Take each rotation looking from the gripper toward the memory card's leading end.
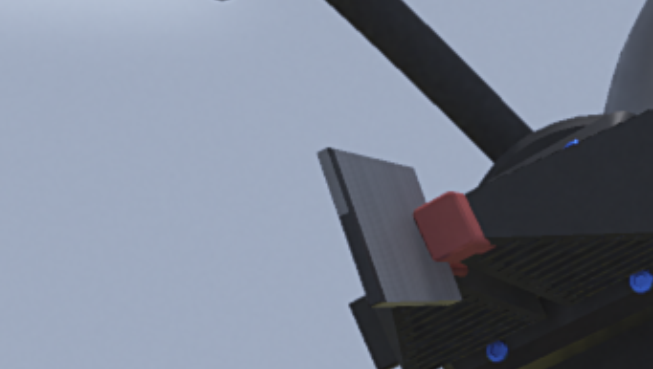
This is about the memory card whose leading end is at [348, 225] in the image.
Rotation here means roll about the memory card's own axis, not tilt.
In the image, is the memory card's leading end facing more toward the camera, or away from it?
Toward
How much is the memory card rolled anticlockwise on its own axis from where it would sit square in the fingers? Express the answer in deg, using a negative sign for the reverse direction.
5
